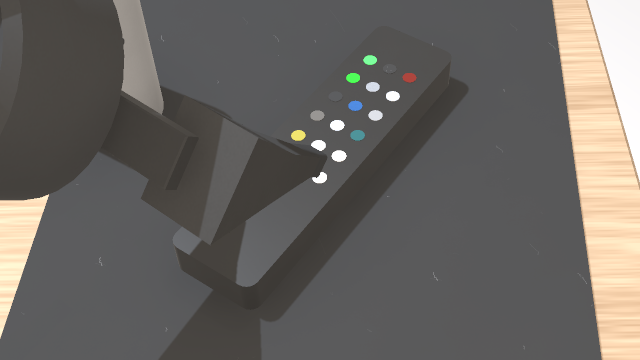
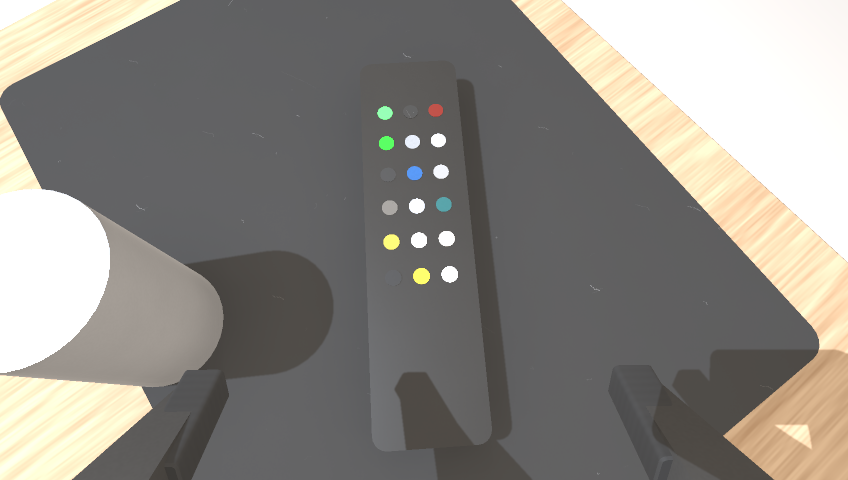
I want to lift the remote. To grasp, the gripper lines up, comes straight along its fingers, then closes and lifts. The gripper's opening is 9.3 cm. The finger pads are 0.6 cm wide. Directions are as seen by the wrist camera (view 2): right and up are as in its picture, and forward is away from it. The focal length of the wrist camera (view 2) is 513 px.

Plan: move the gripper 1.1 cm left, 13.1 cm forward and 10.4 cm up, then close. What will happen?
It's held firmly, and lifts cleanly.
